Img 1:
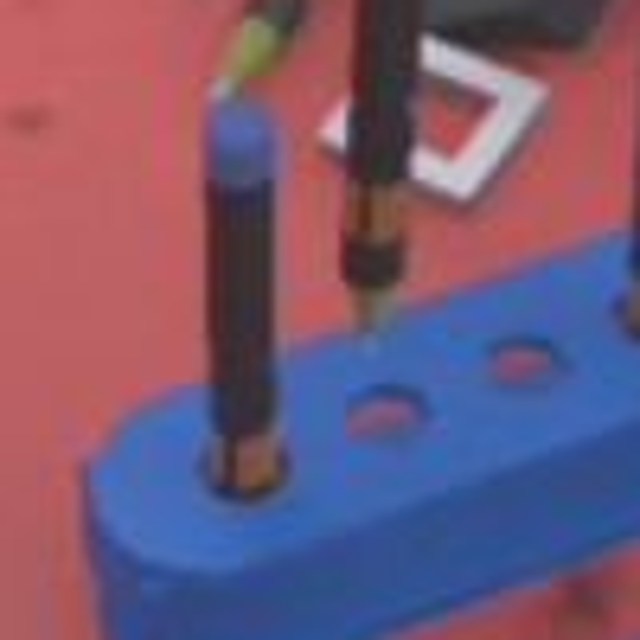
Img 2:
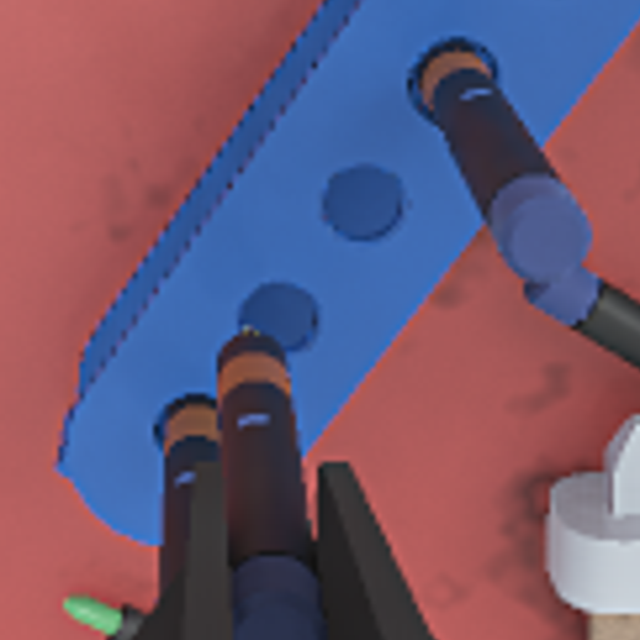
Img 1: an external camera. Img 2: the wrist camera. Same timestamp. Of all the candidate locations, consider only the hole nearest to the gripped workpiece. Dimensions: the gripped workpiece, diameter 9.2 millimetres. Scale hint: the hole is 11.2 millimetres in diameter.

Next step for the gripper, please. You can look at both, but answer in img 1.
Swing the gripped workpiece's rear end 2° left and 3° to the near side, pivoting on its leading end. Move the gripped workpiece 2.7 mm right and 4.2 mm to the near side. Then guide it straight in.
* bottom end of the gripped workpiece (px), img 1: (366, 349)
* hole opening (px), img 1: (385, 413)
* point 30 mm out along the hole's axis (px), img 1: (387, 268)
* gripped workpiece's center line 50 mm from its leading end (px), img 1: (384, 81)
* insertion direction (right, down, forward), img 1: [-0.06, 0.76, 0.65]
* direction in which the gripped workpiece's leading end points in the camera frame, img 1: [-0.09, 0.79, 0.60]
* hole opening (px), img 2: (278, 321)
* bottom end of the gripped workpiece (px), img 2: (248, 328)
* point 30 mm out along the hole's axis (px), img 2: (287, 405)
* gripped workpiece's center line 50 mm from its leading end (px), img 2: (260, 461)
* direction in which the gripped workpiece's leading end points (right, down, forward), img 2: [0.00, -0.31, 0.95]
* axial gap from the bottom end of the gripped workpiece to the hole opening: 8.5 mm
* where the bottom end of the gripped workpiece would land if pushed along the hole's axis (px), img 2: (247, 307)
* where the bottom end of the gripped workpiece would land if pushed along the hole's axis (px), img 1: (365, 389)
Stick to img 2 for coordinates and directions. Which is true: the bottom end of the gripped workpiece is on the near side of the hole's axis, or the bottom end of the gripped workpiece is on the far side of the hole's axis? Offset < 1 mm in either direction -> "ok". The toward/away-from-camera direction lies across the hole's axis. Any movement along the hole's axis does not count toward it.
near side
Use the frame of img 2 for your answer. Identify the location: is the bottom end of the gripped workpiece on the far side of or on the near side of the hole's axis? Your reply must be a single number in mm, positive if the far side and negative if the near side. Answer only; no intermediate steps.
-2.6
